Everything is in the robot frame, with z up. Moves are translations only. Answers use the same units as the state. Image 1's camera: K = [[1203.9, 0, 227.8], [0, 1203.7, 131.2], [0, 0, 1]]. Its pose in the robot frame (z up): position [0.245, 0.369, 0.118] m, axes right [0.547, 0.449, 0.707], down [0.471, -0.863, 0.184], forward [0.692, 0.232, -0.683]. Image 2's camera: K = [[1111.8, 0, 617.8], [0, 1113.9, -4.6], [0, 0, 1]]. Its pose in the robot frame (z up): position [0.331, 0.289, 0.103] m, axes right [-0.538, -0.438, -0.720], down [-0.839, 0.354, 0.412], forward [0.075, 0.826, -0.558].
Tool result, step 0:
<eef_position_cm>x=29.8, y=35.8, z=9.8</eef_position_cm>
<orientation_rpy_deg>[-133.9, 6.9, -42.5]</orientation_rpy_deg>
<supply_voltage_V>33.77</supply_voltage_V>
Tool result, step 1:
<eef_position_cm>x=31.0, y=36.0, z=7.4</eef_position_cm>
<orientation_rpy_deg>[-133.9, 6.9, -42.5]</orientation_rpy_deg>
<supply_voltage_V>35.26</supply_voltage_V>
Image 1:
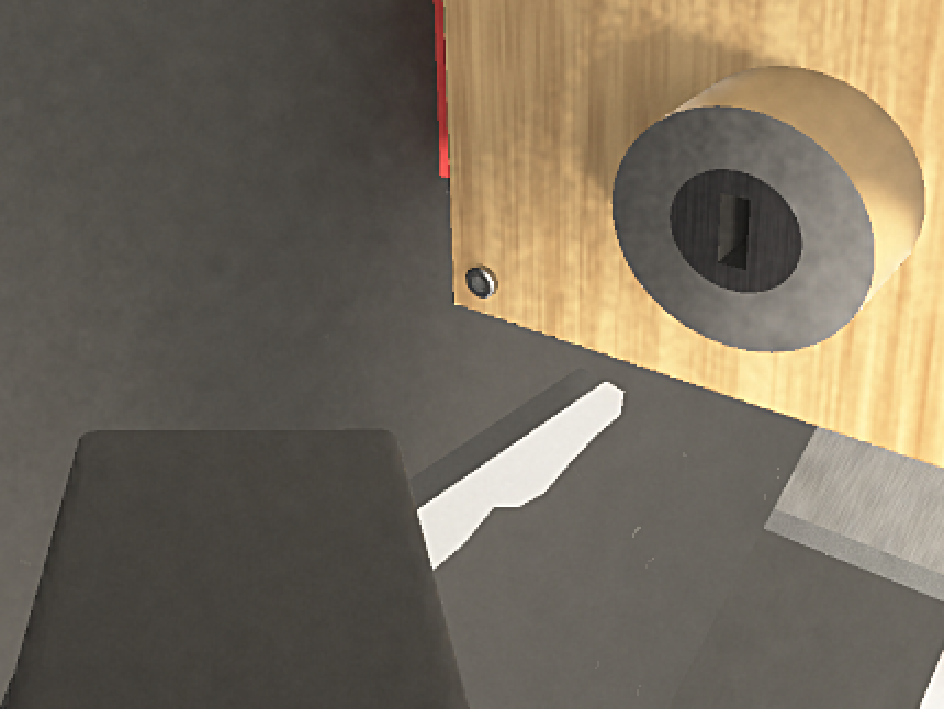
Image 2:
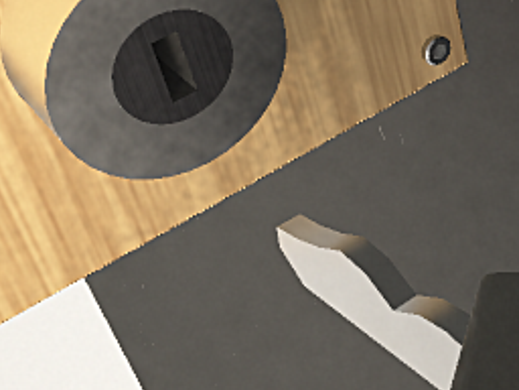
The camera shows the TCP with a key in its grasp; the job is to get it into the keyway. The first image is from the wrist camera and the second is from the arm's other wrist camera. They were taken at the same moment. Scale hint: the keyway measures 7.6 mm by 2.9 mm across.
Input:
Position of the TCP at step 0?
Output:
x=29.8, y=35.8, z=9.8
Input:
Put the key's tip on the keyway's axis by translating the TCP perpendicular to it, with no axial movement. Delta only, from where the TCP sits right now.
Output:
x=0.0, y=0.0, z=-0.5
